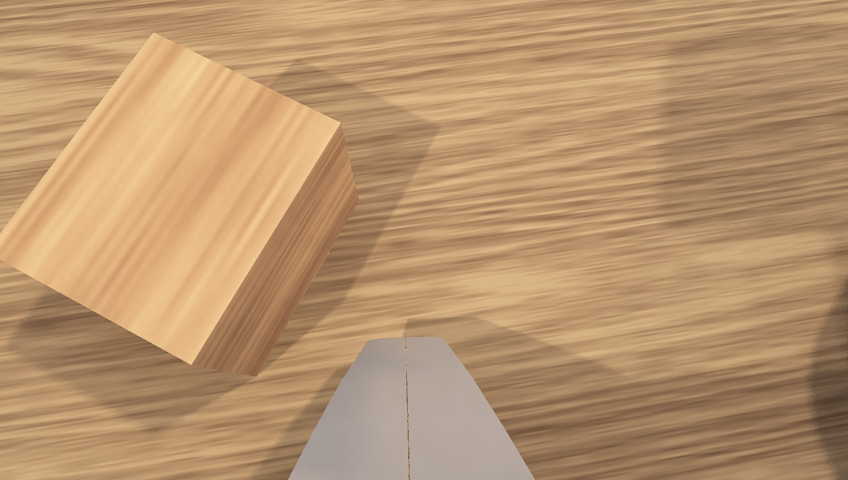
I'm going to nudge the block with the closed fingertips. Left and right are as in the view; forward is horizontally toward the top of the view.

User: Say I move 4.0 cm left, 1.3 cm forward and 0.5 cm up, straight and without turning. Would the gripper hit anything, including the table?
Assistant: Yes.

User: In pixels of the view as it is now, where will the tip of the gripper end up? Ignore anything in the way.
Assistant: [210, 275]

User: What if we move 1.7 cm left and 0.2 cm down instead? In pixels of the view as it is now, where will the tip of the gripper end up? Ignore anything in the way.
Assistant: [325, 344]

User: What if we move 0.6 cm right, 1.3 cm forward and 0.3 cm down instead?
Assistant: [434, 287]
